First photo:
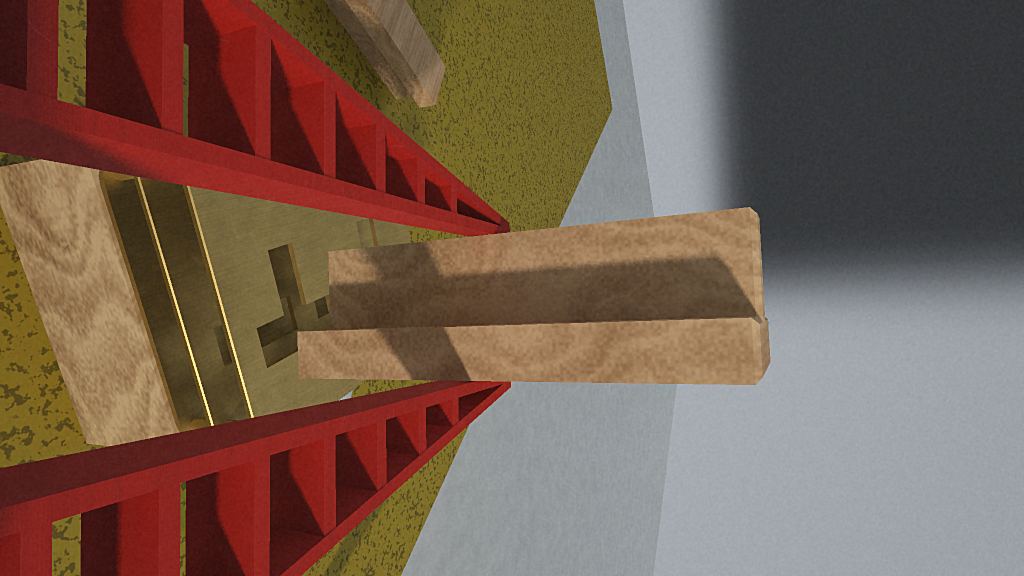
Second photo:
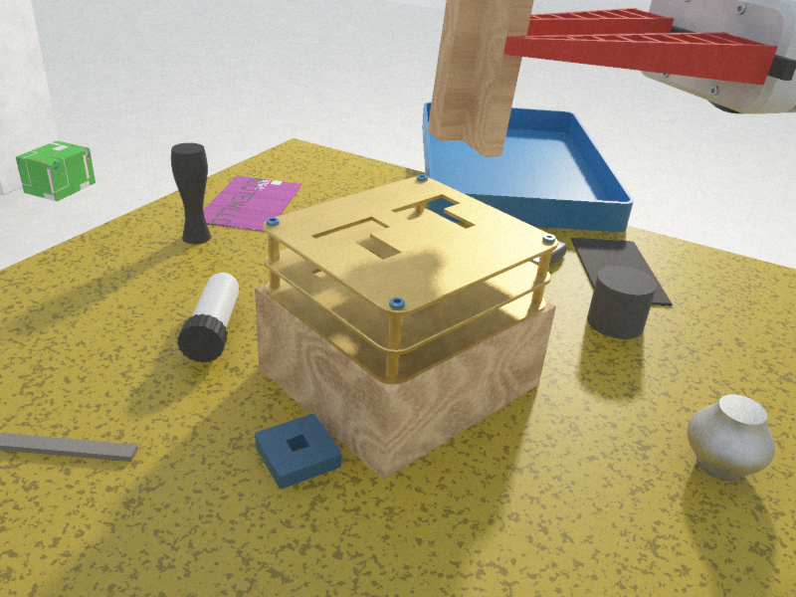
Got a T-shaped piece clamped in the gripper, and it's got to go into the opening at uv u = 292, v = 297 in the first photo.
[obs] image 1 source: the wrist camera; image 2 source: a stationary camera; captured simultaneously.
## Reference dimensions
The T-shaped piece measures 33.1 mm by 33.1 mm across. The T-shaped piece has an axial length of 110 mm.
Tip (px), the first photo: (338, 312)
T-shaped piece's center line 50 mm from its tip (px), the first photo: (497, 304)
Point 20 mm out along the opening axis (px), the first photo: (342, 296)
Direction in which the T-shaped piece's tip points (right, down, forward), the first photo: [-0.90, 0.05, 0.43]
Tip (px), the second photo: (474, 144)
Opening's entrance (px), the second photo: (441, 214)
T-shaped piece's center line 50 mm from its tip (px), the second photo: (495, 31)
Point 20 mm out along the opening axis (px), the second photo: (446, 174)
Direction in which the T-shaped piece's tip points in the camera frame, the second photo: [-0.12, 0.84, 0.53]
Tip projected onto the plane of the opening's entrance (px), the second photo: (466, 206)
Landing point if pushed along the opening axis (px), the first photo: (254, 313)
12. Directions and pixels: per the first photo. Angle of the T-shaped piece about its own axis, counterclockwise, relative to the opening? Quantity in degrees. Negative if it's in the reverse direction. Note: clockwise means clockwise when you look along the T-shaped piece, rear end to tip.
-18
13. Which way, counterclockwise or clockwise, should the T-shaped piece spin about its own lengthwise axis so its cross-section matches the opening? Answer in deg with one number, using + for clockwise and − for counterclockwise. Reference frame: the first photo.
-18
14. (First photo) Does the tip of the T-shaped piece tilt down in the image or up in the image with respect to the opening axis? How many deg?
Down, 1°
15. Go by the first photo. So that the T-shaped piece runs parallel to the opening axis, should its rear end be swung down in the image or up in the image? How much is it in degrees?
Down, 1°
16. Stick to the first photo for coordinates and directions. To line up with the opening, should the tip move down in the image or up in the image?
Up
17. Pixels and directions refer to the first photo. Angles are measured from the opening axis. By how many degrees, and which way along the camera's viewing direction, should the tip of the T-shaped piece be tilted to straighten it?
3° toward the camera
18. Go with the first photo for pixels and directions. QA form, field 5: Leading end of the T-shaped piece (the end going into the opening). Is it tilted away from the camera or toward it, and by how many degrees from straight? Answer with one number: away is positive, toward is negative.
3°
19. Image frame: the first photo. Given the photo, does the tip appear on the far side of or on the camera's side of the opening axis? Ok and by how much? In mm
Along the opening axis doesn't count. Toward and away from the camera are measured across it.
Camera's side, 15.9 mm
